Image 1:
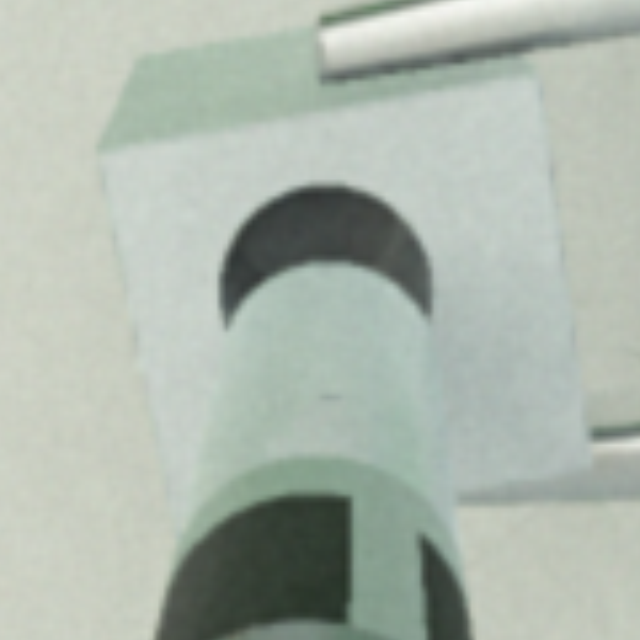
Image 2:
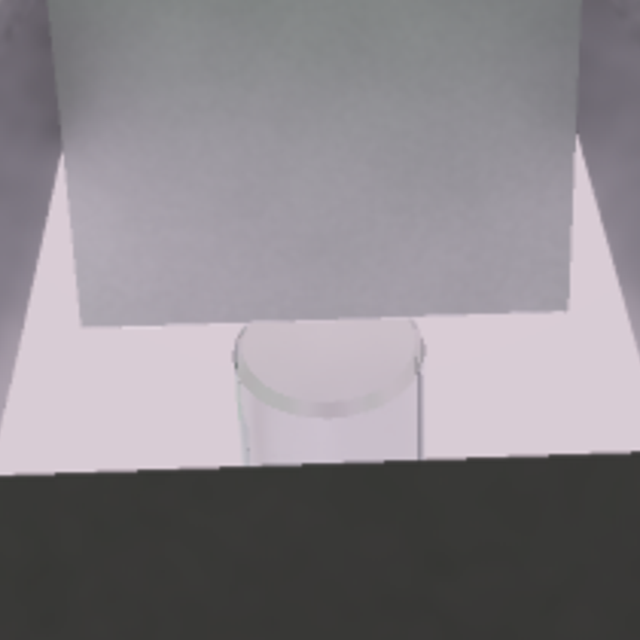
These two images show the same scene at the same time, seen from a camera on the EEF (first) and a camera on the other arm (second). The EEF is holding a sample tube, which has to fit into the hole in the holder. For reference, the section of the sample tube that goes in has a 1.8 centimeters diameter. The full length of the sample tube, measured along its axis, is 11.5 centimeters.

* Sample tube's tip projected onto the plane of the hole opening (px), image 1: (323, 324)
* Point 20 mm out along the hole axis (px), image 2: (300, 361)
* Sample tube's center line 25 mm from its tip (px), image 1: (325, 453)
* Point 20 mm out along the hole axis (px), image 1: (333, 341)
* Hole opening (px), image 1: (326, 293)
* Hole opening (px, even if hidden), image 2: (293, 174)
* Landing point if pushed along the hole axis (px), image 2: (323, 169)
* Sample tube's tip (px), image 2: (328, 340)

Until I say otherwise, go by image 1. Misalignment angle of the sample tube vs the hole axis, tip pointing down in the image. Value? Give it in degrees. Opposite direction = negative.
-1

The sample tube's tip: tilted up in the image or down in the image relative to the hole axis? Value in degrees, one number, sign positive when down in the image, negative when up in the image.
-1
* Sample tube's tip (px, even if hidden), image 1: (329, 370)
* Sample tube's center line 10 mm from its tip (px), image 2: (332, 423)

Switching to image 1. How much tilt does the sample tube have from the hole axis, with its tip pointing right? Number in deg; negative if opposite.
2

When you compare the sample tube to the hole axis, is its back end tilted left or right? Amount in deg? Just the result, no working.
2 degrees left

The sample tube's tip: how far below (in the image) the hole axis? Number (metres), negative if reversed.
0.0027
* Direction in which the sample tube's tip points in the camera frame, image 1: [0.00, -0.41, 0.91]
